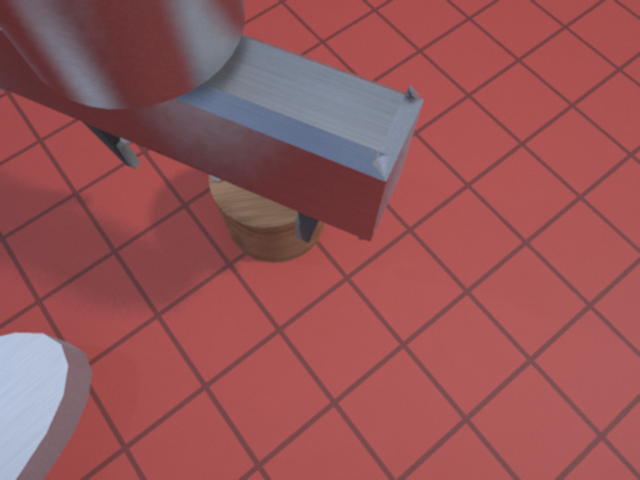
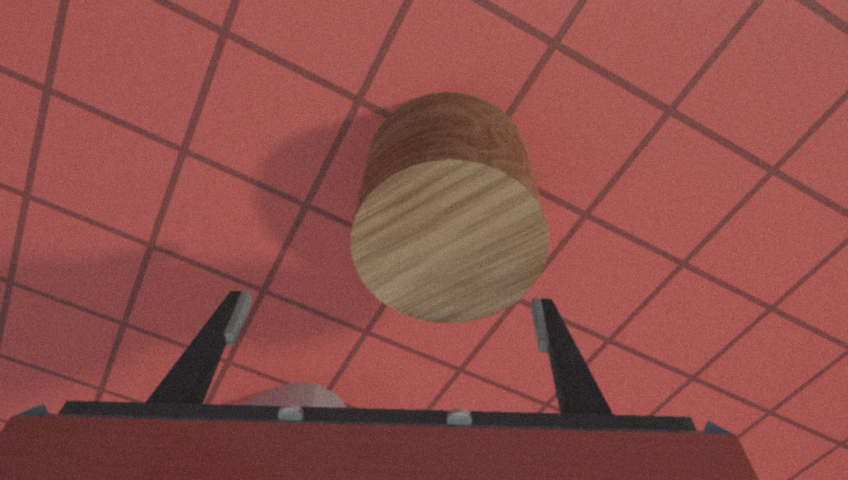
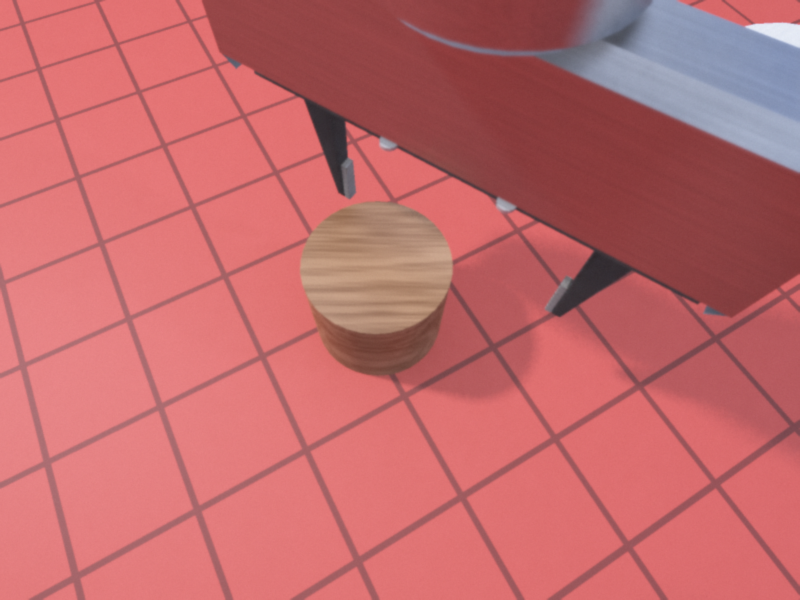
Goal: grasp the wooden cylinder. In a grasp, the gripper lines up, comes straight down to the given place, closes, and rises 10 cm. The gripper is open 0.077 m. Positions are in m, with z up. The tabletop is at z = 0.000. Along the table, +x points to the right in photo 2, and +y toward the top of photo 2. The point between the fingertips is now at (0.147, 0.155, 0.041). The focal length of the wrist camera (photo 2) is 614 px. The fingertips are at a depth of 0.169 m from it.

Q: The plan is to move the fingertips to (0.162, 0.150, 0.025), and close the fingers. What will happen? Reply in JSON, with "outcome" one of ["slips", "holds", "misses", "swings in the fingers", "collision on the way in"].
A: {"outcome": "slips"}

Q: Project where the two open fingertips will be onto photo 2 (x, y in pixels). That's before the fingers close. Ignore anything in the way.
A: (316, 276) and (572, 282)

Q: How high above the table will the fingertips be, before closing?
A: 0.025 m

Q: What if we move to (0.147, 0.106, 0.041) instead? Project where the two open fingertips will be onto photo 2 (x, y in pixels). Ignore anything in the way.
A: (275, 414) and (516, 421)

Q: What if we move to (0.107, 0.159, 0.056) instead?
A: (74, 320) and (379, 327)

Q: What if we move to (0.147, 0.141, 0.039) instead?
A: (260, 329) and (525, 335)

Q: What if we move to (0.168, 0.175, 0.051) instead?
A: (313, 259) and (631, 266)
